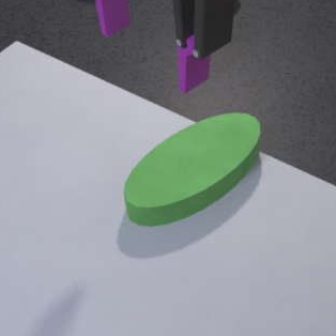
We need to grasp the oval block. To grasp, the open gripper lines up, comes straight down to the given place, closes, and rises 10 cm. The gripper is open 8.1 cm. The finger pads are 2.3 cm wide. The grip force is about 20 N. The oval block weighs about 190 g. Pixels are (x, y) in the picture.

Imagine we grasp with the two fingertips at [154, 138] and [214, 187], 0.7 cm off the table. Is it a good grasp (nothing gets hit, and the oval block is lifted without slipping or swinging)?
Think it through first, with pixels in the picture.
Way in: a finger hits the oval block at [229, 169].
Answer: No.
